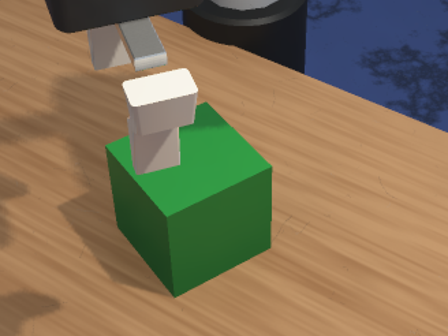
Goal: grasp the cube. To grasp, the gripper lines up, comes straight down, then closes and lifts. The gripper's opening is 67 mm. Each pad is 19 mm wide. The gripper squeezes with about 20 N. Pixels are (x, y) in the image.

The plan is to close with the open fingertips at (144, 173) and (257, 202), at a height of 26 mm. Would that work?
No.
